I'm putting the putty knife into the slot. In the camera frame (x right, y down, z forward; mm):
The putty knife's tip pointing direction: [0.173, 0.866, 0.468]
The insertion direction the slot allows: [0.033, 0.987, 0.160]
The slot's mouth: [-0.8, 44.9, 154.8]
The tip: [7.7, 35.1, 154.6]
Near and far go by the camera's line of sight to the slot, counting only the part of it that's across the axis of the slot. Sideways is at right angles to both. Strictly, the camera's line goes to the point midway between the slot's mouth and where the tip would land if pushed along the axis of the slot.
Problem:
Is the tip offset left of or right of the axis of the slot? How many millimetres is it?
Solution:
Right, 9 mm

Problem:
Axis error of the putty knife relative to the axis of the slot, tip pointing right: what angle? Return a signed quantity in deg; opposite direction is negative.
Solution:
8

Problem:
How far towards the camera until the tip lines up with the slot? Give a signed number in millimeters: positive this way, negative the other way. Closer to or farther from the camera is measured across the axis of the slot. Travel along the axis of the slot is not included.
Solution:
1

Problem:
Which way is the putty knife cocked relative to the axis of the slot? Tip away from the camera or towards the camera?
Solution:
Away
